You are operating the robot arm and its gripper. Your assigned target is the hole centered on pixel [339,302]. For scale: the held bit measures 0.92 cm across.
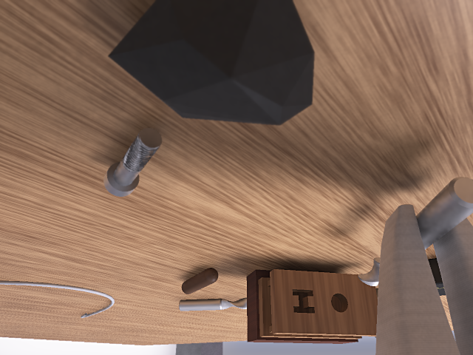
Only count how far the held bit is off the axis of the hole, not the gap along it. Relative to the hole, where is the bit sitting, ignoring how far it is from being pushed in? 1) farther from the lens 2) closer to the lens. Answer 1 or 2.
2
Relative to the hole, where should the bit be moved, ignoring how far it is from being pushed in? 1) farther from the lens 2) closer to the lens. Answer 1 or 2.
1
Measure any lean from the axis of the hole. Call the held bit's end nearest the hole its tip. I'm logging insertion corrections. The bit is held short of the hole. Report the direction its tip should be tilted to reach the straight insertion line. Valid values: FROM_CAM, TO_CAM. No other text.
TO_CAM
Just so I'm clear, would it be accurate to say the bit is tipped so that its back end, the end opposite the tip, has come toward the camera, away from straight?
Yes
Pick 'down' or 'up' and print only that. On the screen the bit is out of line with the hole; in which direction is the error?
up
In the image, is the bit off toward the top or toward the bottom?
Top
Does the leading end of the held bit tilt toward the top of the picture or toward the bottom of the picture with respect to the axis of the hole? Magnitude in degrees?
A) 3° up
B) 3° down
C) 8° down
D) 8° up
C
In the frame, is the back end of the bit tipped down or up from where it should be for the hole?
up
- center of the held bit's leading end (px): [367, 279]
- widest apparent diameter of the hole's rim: 20 px
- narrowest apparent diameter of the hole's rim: 16 px
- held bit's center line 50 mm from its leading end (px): [413, 239]
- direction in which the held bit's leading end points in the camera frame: [0.00, 0.51, 0.86]
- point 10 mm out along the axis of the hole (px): [349, 299]
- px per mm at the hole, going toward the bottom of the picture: 2.0
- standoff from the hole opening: 38.6 mm
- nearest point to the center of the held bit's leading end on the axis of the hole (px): [381, 289]
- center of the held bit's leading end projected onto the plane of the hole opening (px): [328, 294]
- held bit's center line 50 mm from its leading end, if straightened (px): [450, 249]
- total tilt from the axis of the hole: 15°
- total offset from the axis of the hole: 7.4 mm
